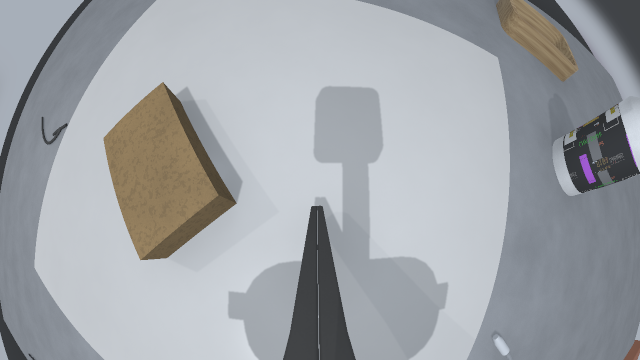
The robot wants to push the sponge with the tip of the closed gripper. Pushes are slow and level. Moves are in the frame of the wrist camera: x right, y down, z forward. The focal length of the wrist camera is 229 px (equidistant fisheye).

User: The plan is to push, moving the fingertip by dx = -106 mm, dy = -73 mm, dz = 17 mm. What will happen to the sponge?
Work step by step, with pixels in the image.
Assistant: The push goes from (317, 213) to (169, 101).
In the image, it goes mostly left.
The center of mass is at (157, 167). Projected to the push's height, it's at (162, 169).
The push's line passes above the center of mass.
Pushing left, above the center of mass, turns it counterclockwise.
Answer: It slides, and turns counterclockwise by about 35° (seen from above).

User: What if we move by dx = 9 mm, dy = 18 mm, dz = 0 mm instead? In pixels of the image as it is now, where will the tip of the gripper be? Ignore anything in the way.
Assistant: (334, 247)

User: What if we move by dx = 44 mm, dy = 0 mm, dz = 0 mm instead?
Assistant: (400, 212)

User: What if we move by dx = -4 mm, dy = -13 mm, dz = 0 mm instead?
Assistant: (308, 188)

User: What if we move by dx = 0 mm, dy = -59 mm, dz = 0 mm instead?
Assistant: (317, 100)
